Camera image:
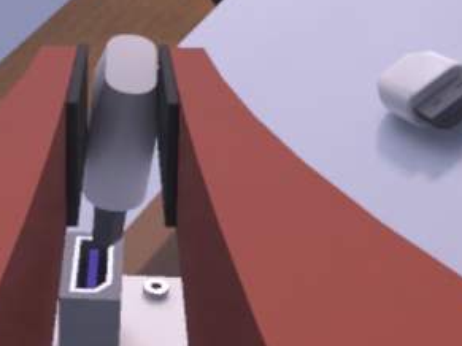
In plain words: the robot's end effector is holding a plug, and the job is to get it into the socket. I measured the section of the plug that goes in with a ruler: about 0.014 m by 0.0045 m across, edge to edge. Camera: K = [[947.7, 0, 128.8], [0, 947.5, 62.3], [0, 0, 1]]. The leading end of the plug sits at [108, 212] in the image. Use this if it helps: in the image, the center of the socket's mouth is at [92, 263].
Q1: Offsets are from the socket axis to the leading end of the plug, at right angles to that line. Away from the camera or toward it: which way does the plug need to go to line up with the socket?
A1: away
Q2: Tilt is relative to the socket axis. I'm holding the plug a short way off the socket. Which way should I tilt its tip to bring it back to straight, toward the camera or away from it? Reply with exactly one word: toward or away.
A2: toward
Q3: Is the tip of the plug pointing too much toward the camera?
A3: No
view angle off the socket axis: 57.2°
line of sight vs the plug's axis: 42.9°
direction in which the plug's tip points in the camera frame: [-0.12, 0.78, 0.62]
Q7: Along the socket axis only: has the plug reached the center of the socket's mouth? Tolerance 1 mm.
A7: no
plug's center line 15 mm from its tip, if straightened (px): [111, 121]
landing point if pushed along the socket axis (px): [106, 277]
